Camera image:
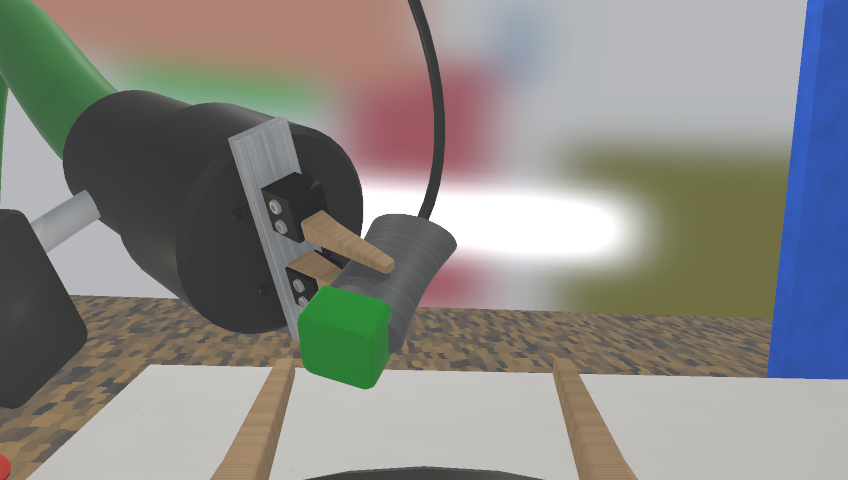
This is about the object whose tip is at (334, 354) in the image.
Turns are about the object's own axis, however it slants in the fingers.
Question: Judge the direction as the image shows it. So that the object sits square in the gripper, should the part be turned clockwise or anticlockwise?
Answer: Anticlockwise
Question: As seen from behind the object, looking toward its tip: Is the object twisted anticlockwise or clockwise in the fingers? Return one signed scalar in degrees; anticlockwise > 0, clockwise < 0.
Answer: 9
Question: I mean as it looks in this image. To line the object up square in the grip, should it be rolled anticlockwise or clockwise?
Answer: Anticlockwise
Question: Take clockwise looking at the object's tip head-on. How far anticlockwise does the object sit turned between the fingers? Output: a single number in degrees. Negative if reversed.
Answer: -9
